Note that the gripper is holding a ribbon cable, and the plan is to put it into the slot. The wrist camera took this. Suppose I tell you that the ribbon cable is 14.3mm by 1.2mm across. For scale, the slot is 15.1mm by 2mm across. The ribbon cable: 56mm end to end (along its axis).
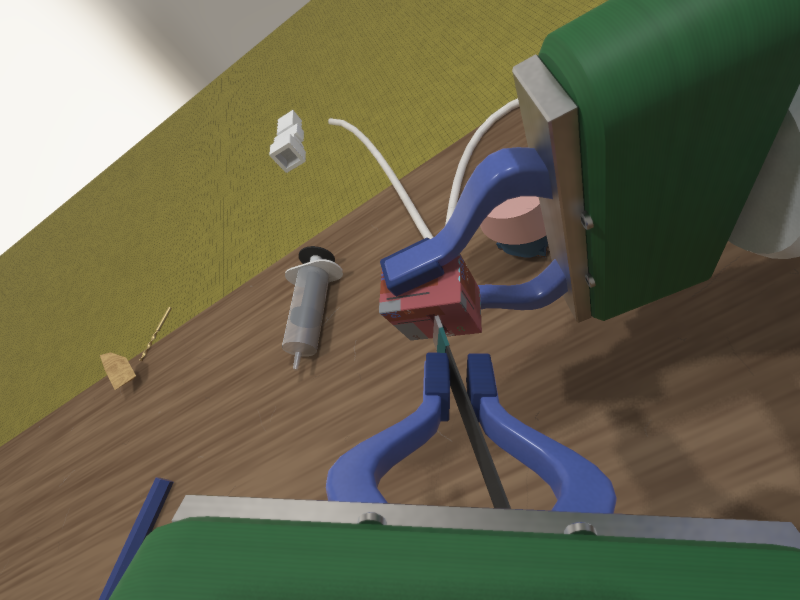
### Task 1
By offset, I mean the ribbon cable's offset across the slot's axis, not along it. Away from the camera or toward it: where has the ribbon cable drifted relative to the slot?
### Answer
Toward it

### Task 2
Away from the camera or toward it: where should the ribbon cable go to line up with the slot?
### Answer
Away from it

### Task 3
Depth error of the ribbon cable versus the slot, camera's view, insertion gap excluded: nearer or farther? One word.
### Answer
nearer

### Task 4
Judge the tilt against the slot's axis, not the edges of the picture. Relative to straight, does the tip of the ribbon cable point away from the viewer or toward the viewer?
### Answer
away

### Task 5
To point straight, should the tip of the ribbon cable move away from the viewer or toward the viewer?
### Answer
toward

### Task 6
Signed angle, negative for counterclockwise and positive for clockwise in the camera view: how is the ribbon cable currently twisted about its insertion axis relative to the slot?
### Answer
23°

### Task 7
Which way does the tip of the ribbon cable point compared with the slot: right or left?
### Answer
Left

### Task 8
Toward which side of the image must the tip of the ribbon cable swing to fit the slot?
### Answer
Right

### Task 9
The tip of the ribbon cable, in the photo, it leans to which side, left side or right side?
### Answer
left

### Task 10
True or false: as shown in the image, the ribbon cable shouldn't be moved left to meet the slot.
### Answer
True
